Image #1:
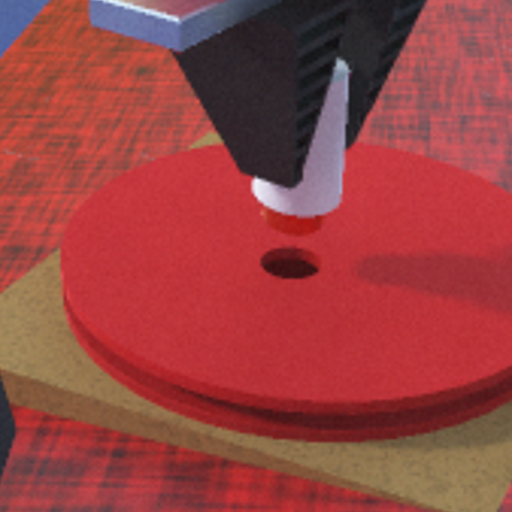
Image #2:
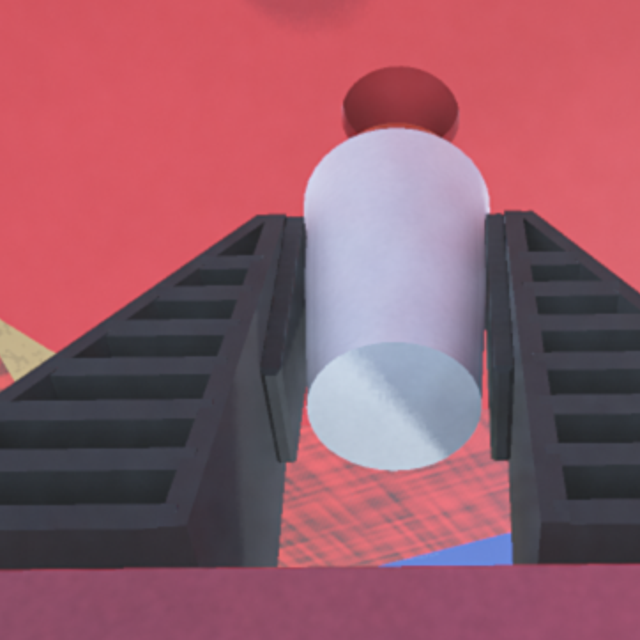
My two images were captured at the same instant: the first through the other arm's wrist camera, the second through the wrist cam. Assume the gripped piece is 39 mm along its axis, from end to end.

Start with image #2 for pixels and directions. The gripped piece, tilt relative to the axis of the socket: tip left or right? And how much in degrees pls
Left, 1 deg
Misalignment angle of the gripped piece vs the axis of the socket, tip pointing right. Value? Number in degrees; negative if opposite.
-1
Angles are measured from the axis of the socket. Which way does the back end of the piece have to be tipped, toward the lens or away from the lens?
Away from the lens
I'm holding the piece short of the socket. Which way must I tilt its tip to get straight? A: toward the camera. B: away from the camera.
A
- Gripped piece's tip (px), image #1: [293, 218]
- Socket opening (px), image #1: [291, 262]
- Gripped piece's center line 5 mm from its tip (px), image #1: [295, 200]
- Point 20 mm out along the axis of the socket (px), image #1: [294, 188]
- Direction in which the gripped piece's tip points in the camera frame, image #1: [-0.17, 0.76, 0.63]
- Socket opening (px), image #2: [400, 117]
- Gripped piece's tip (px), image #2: [397, 175]
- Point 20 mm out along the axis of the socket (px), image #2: [395, 218]
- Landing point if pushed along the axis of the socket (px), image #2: [400, 117]
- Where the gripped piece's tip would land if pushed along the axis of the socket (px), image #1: [291, 262]
